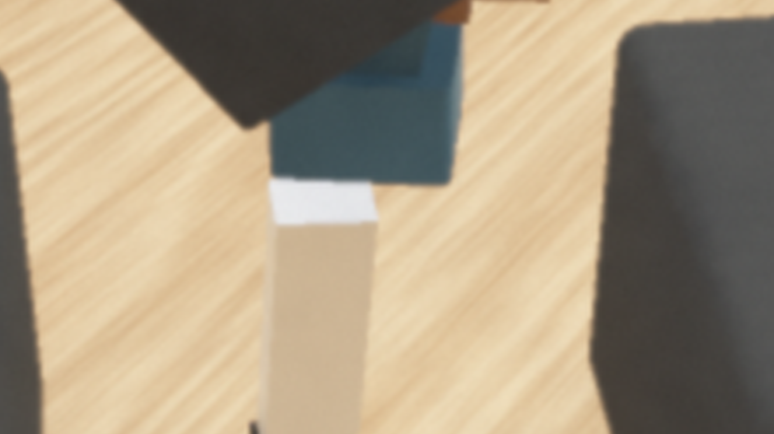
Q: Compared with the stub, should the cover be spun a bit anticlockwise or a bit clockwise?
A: anticlockwise
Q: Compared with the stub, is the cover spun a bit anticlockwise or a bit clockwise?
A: clockwise
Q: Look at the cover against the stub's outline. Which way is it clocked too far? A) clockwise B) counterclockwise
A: A
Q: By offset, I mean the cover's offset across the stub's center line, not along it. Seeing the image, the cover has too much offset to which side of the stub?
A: The right
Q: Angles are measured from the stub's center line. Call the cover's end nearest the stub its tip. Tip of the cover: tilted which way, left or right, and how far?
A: 5° to the right
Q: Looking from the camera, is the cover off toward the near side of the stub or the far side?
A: Near side
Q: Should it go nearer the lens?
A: No
